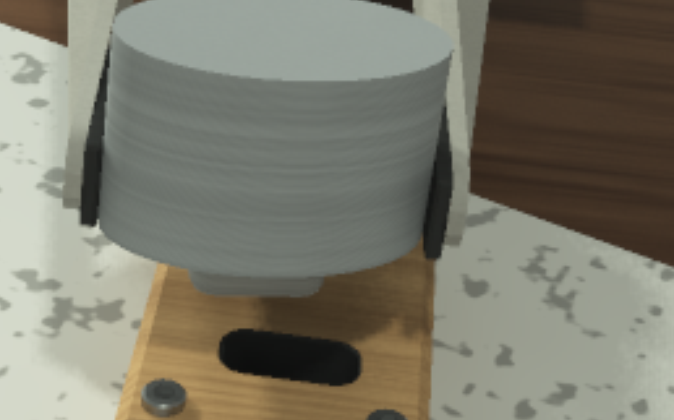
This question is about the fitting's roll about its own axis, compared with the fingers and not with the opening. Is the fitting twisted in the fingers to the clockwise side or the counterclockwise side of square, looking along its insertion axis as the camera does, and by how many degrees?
the counterclockwise side, 8 degrees
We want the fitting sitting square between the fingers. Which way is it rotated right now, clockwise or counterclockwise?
Right now it's rotated counterclockwise, by 8°.
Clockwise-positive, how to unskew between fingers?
+8°
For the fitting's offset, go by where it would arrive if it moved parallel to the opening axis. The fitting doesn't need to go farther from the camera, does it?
No, it doesn't.
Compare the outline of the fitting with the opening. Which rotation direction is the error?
Counterclockwise
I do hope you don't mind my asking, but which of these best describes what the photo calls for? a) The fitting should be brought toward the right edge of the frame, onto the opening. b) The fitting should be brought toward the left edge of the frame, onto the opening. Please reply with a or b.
a
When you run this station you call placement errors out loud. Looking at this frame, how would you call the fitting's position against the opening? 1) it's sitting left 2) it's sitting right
1
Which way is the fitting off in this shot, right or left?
It's off to the left.
